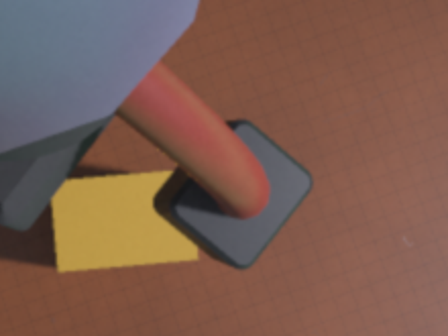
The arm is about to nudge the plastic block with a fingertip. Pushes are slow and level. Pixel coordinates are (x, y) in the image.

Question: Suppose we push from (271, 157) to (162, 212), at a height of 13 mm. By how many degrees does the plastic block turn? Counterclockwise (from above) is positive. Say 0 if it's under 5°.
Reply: 0
